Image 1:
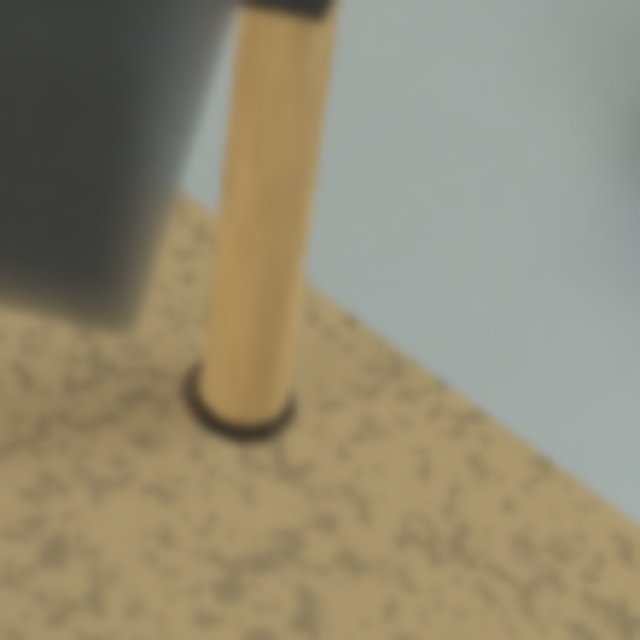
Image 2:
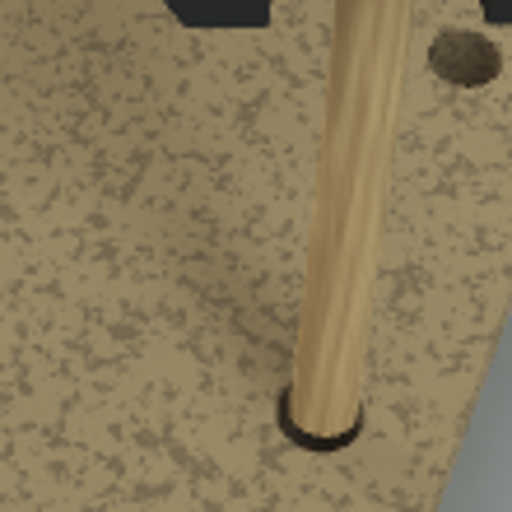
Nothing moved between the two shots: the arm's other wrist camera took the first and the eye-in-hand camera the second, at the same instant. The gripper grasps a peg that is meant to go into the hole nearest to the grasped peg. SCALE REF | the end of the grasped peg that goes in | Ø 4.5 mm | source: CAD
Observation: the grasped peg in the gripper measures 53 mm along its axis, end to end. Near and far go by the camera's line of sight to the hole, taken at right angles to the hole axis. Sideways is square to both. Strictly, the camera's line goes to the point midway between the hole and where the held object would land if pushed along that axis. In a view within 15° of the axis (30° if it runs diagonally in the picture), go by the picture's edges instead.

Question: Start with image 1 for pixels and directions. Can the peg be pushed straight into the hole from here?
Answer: Not yet. Tilt the peg's rear end 10° right, pivoting on its tip. Then guide it straight in.
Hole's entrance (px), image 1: (239, 396)
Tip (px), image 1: (244, 388)
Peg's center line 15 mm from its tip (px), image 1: (268, 184)
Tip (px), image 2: (323, 410)
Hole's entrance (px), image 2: (319, 413)
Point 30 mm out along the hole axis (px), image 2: (378, 140)
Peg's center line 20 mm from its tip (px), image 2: (351, 197)
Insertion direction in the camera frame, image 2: [-0.04, 0.66, 0.75]
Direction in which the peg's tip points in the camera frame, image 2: [-0.02, 0.78, 0.63]
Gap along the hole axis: 1 mm
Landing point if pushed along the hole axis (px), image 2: (322, 414)
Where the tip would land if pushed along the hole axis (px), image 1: (242, 395)

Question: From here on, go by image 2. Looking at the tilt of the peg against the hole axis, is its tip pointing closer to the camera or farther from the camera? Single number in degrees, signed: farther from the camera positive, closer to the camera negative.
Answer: -9

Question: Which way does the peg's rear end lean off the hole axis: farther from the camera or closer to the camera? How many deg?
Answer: 9° farther
